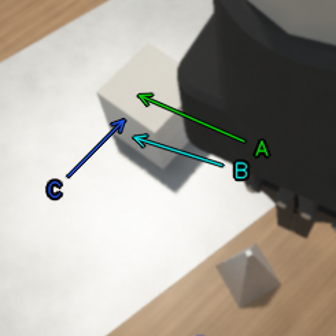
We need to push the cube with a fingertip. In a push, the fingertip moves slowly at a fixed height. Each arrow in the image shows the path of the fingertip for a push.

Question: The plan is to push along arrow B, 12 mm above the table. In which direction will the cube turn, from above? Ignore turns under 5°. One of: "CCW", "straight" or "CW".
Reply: CW
